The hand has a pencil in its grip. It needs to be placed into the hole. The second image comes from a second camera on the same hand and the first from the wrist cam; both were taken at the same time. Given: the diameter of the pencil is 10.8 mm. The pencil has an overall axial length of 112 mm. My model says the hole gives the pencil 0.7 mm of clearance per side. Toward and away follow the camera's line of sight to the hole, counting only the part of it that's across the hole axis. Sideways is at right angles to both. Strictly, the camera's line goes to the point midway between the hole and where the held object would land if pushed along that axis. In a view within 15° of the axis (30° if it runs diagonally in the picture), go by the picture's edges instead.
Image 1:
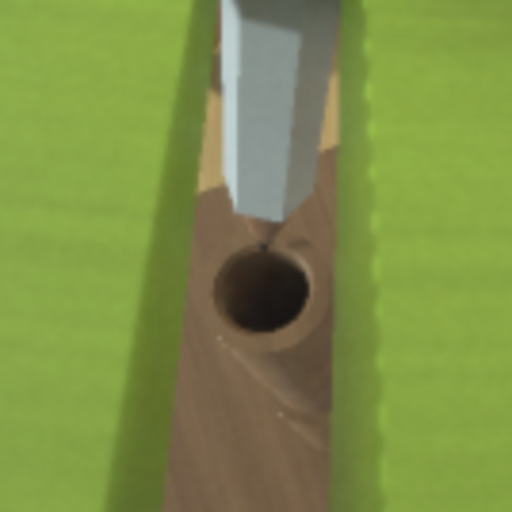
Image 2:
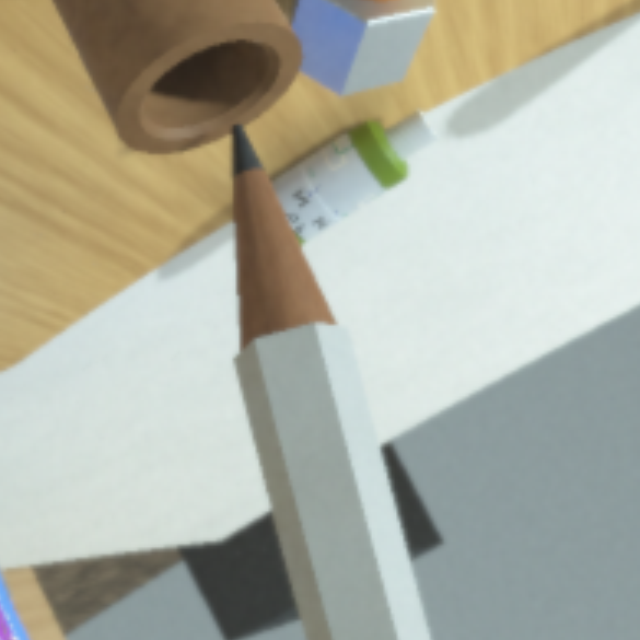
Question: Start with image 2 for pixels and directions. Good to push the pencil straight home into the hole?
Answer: No. Tilt the pencil's tail end 13° right and 3° closer to the camera, pivoting on its leading end. Move the pencil 0.6 mm left and 5.8 mm closer to the camera. Then push it straight in.
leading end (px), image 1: x=263, y=246
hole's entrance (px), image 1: x=263, y=289
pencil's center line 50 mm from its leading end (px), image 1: x=275, y=78
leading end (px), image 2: x=236, y=126
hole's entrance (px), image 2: x=210, y=91
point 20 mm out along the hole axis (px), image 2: x=303, y=262
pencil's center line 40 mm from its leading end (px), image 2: x=337, y=523
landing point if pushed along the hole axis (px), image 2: x=230, y=115
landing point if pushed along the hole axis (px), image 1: x=265, y=250
